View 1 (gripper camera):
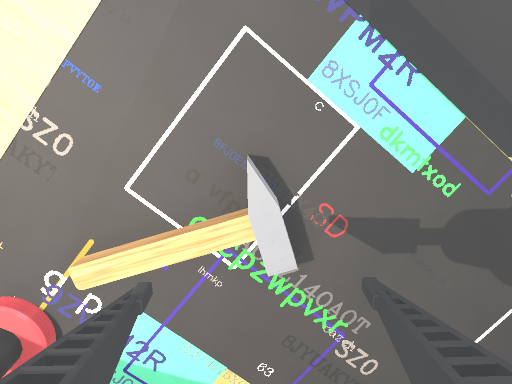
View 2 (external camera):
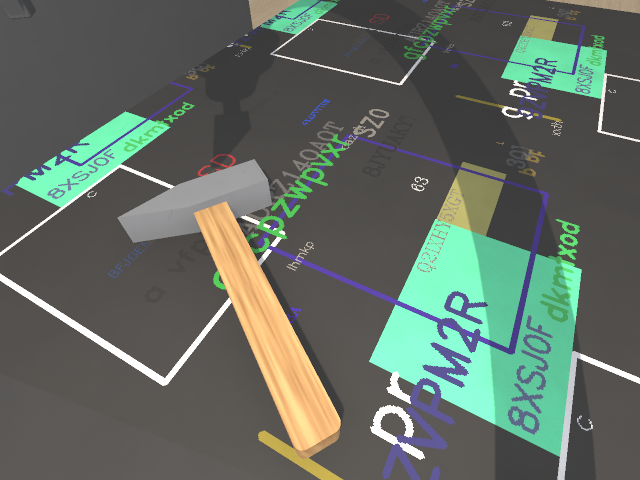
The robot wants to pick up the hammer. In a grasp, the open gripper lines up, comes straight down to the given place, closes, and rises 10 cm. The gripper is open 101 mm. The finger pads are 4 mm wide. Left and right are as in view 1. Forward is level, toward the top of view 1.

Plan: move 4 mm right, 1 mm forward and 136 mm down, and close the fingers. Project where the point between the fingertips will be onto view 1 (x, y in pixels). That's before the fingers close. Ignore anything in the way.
(260, 202)

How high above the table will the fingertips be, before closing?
38 mm

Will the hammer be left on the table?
Yes.
